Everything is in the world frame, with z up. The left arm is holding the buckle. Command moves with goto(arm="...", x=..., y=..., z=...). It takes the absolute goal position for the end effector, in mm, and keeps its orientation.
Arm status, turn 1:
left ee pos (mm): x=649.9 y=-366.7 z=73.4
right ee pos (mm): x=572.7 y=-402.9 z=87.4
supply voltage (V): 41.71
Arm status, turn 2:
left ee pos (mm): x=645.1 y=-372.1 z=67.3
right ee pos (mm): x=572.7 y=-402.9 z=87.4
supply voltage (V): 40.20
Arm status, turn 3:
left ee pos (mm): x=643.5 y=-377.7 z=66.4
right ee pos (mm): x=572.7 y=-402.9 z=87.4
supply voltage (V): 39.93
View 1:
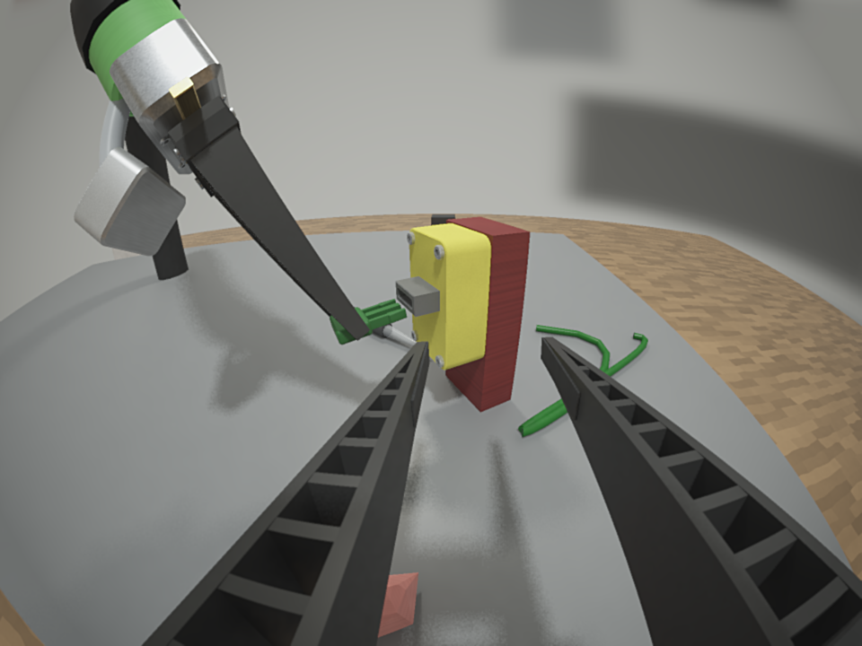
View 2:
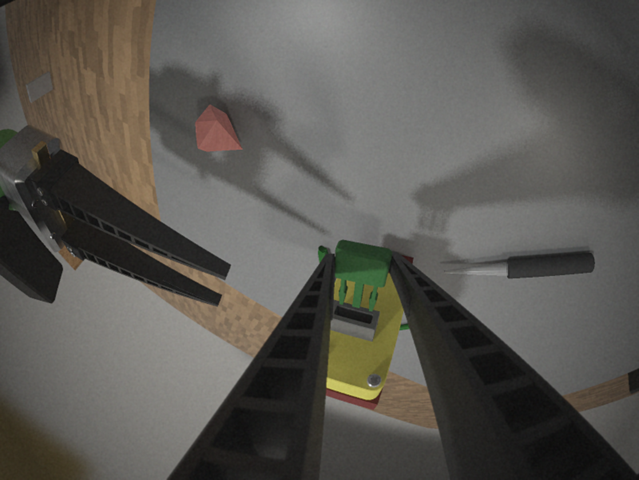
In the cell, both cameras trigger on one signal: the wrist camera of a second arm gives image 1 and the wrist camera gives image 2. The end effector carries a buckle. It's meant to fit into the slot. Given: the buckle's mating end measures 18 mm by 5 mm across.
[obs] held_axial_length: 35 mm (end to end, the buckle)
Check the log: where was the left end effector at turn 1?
x=649.9 y=-366.7 z=73.4

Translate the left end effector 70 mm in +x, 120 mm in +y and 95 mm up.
goto(arm="left", x=713.5, y=-257.7, z=161.4)
